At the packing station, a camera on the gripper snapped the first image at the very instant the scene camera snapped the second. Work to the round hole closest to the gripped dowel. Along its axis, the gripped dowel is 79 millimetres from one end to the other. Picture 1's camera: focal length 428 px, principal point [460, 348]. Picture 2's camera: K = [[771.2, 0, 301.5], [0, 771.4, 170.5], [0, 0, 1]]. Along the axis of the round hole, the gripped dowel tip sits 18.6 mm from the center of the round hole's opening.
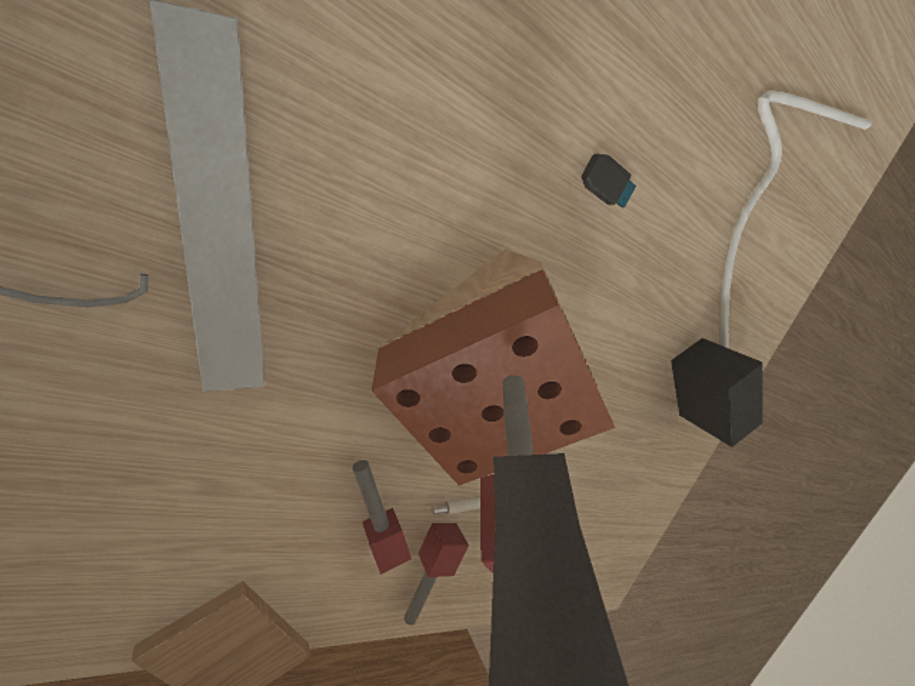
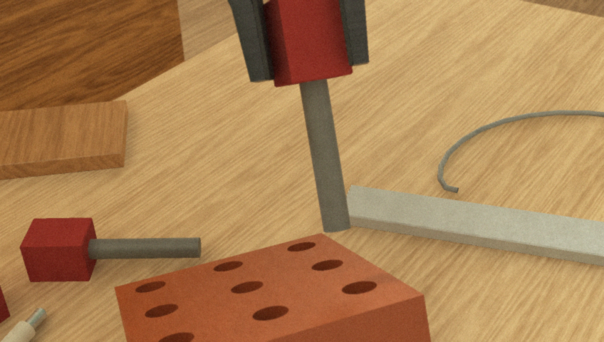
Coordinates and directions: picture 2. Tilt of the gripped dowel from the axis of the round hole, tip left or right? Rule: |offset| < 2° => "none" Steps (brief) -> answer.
Tip at [337, 229]
50 mm back along its center line: [313, 82]
If it were straight, that would be at [311, 83]
The difference has a component of 1.1 px right
At about 3.04 px/mm, that's 1.1 / 3.04 = 0.4 mm
Its tail end leans asin(0.4 / 50) = 0° that way
Final answer: none
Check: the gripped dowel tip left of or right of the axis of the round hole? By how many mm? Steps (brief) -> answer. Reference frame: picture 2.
Tip at [337, 229], round hole at [359, 287]
Gap along the axis ≈ 18.6 mm
Pushed straight in, it lands at [346, 280]
Its miss has a component of 11.7 px left
Scale that way ≈ 2.97 px/mm
Offset = 11.7 / 2.97 = 3.9 mm
Final answer: Left, 3.9 mm
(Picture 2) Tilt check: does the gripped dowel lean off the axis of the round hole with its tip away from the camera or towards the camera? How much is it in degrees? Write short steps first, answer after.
If it were straight, the gripped dowel would be seen about 75° from end-on
It's seen about 80° from end-on
Its tail end leans 80 - 75 = 5° away from the camera, so its tip points towards the camera
Final answer: Towards, 5°
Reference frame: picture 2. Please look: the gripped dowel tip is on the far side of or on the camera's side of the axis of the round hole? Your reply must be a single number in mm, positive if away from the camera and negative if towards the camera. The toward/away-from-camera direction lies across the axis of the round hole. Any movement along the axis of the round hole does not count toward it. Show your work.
Picture 2: tip at [337, 229], round hole at [359, 287]
Picture 1: tip at [513, 383], round hole at [525, 346]
Let g be the gap along the axis, d the offset away from picture 2's camera, and s the offset to the right in picture 2
s ≈ -3.9 mm
In picture 2 it looks 20.4 mm out along the axis: 0.94 g + 0.34 d = 20.4
In picture 1 it looks -9.0 mm across the axis (right is positive): -0.99 d + 0.15 s = -9.0
Solving: g = 18.6 mm, d = 8.5 mm
Final answer: 8.5
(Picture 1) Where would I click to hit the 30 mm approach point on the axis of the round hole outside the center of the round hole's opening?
[538, 391]
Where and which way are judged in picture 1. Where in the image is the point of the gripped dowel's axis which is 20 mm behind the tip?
[516, 417]
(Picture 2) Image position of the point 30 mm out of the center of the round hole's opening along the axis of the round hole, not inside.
[344, 200]
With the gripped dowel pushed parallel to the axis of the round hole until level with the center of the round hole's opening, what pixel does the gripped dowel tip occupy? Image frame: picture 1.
[507, 356]
